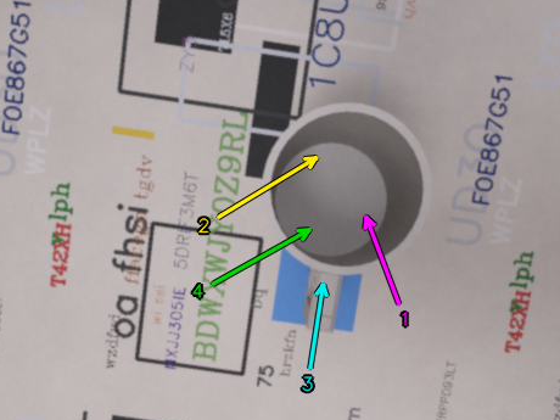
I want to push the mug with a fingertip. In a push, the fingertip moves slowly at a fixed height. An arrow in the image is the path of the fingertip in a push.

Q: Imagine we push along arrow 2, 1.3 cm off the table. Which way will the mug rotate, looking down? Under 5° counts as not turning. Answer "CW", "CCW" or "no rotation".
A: CW

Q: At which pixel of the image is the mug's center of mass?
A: (334, 209)
